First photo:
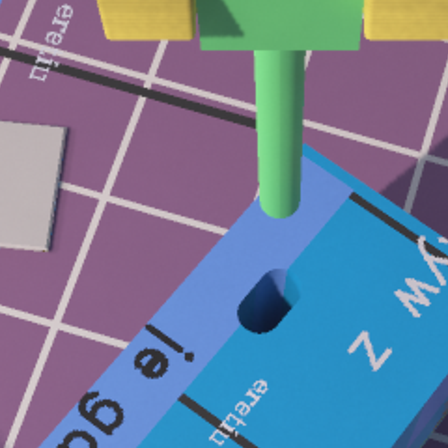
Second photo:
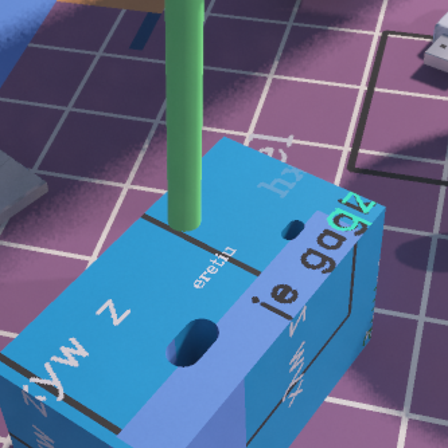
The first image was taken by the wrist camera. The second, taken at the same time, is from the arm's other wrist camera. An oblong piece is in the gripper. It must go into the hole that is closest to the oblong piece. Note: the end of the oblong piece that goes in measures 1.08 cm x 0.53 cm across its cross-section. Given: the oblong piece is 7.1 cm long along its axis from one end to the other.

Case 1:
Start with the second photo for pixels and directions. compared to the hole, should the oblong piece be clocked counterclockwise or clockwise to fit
clockwise
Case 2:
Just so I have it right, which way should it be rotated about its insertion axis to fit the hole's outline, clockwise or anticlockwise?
Clockwise
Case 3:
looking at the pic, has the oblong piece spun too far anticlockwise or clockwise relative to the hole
anticlockwise
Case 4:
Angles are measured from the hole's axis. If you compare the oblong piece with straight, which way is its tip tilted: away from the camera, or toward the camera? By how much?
Toward the camera, 7 degrees
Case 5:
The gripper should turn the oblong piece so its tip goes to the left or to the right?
So the tip goes to the right.
